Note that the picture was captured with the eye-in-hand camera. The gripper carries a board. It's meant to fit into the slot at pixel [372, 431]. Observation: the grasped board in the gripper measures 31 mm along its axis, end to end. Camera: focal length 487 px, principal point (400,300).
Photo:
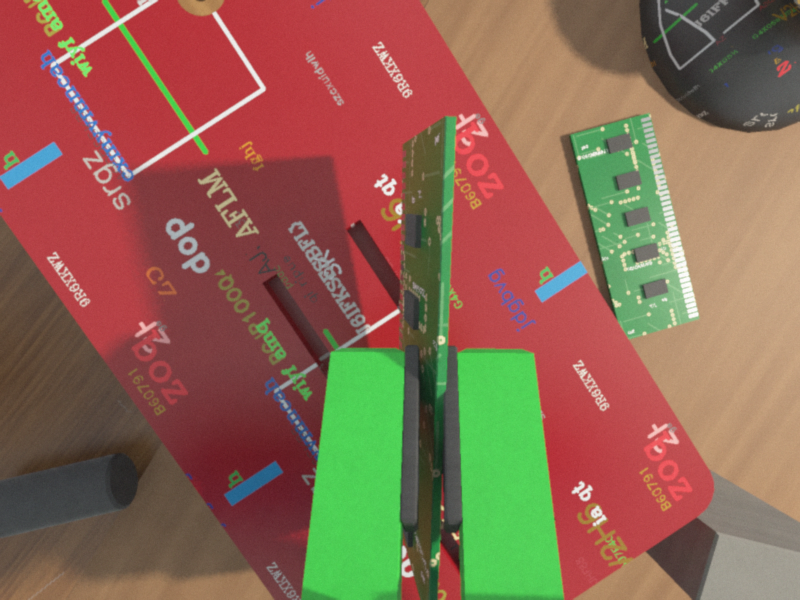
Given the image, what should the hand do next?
Tilt the board's tail end 8° left and 8° up in the image, pivoting on its leading end. Roll it 33° counterclockwise, as seen from its tail end. Move the board 6 mm left and 21 mm down in the image. Then slide it straight in.
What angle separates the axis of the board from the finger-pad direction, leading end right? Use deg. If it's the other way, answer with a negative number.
-14
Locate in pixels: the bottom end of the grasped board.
(402,341)
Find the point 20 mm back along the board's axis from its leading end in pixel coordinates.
(423,372)
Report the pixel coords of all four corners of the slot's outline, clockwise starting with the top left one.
(261,283), (276,273), (477,572), (463,581)
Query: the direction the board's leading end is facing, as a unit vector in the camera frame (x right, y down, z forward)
[-0.18, -0.19, 0.97]
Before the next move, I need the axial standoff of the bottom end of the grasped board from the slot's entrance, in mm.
6
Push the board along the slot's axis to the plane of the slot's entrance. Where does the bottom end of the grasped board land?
(401,337)
